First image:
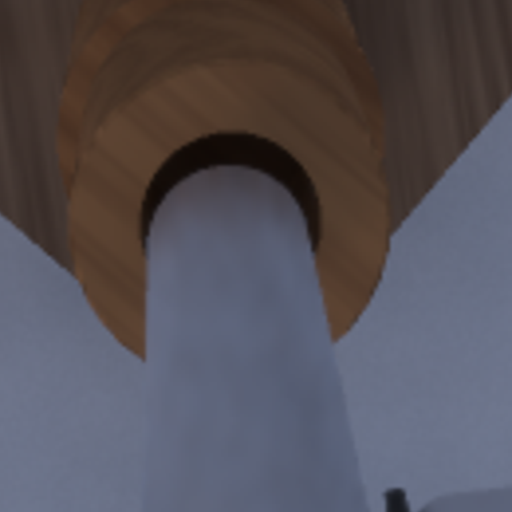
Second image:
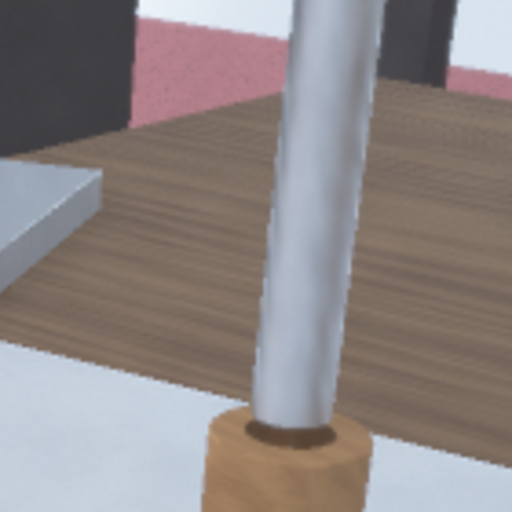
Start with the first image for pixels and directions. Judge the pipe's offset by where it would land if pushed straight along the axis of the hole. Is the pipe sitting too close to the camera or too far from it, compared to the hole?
Too far

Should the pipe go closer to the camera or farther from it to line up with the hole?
Closer

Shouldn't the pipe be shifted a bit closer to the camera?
Yes
